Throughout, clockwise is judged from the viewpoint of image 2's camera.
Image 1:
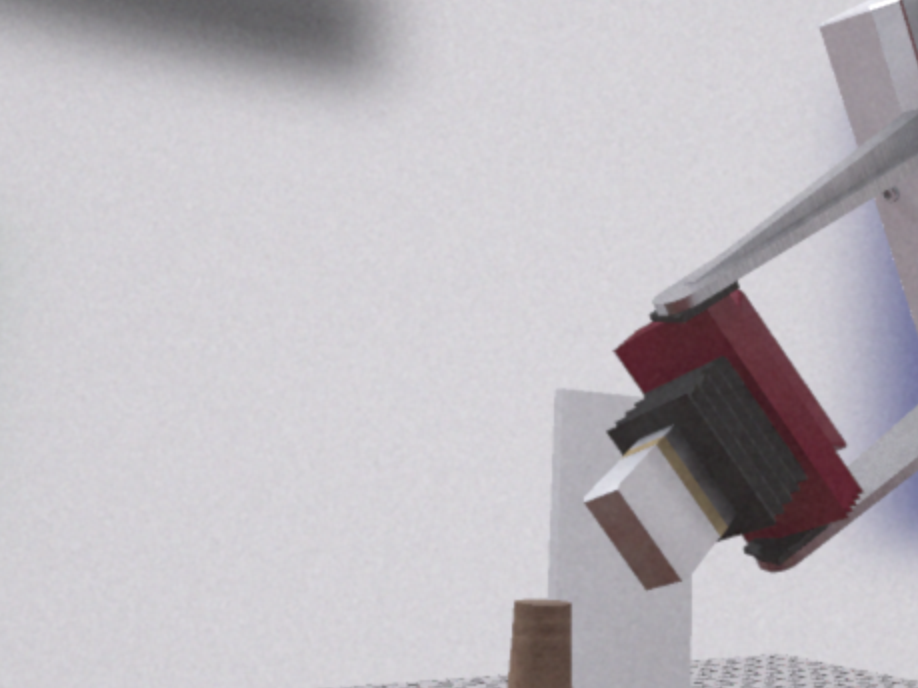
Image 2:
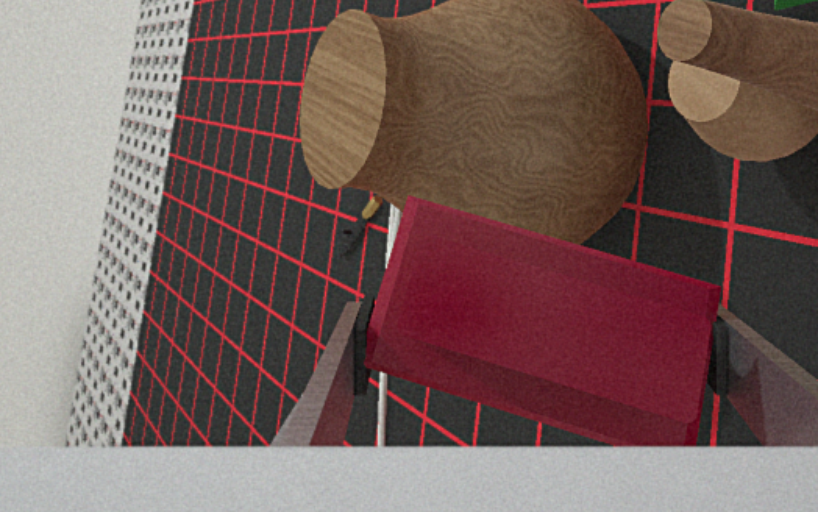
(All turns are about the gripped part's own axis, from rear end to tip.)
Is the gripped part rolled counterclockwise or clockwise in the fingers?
clockwise
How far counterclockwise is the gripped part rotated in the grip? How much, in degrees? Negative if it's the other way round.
-16
